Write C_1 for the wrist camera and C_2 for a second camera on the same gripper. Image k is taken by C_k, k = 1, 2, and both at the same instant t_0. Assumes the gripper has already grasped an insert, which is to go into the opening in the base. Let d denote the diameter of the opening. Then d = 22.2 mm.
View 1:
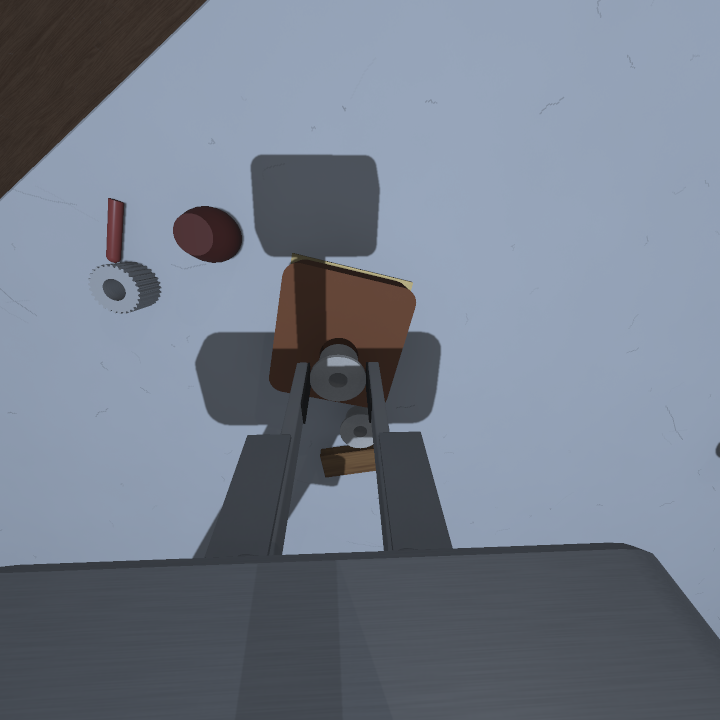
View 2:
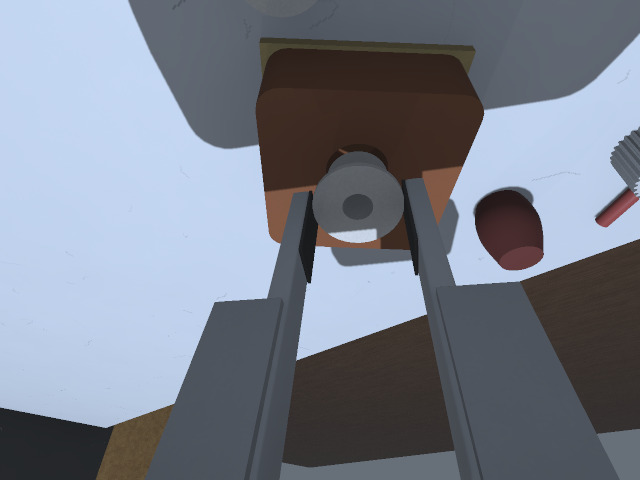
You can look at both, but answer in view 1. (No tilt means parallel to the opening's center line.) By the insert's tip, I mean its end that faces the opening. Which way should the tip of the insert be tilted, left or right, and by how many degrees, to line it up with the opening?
Right, 2.0 degrees
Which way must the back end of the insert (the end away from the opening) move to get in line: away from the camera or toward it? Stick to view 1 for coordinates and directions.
Toward it
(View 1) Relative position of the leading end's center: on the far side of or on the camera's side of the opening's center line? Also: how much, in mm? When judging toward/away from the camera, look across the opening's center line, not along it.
far side, 0.2 mm
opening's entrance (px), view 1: (338, 356)
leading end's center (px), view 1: (338, 360)
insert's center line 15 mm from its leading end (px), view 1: (338, 377)
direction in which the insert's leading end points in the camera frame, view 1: [-0.04, -0.57, 0.82]
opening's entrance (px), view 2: (356, 169)
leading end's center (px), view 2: (357, 179)
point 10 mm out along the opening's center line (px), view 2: (358, 188)
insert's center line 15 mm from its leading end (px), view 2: (357, 202)
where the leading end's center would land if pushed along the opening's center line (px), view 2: (356, 169)
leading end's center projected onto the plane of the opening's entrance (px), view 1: (339, 356)
